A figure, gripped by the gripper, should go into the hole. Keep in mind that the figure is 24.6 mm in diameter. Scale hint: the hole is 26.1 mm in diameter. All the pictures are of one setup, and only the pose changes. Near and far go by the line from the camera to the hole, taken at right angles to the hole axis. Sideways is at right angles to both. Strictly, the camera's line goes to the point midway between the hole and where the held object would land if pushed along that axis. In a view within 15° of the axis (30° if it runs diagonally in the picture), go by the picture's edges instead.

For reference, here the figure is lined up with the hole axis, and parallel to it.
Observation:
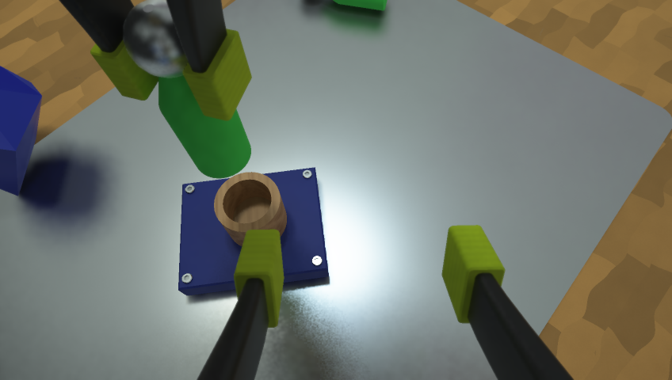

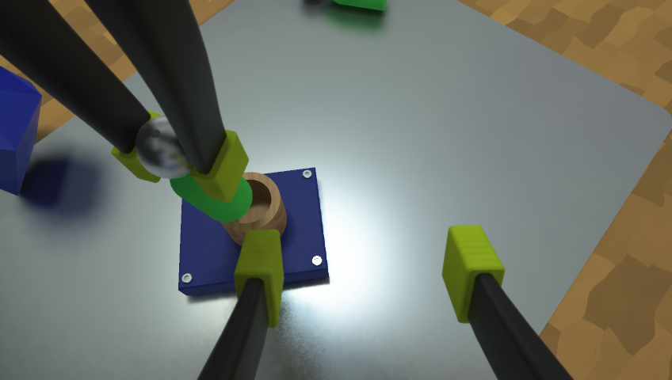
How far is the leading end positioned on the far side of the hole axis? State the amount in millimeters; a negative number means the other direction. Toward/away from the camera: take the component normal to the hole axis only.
-2.7
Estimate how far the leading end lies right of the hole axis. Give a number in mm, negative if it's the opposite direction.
-7.6
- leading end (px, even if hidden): [228, 198]
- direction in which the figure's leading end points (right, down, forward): [0.06, 0.29, 0.95]

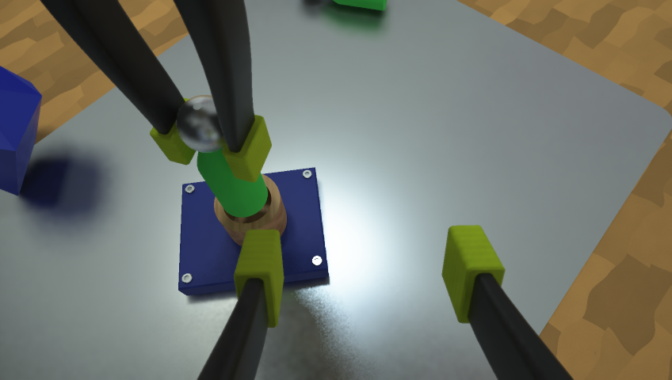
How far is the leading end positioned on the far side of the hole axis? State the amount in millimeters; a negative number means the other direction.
0.1
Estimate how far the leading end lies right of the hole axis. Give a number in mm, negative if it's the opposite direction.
-0.1
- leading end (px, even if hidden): [244, 196]
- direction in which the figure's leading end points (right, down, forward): [0.03, 0.44, 0.90]

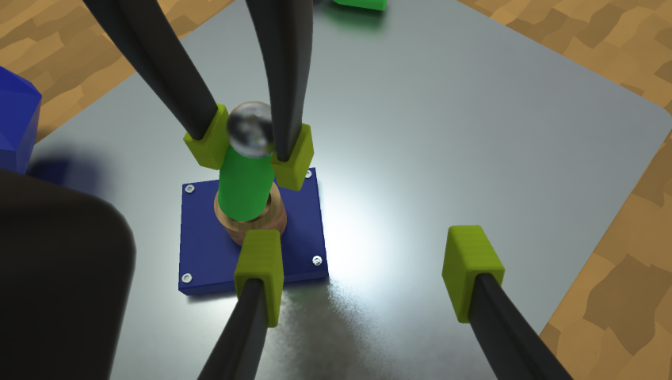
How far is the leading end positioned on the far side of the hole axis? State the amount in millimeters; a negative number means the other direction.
-1.8
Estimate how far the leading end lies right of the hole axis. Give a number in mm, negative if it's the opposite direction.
-1.8
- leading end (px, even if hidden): [242, 199]
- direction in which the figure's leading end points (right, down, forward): [-0.27, 0.43, 0.86]
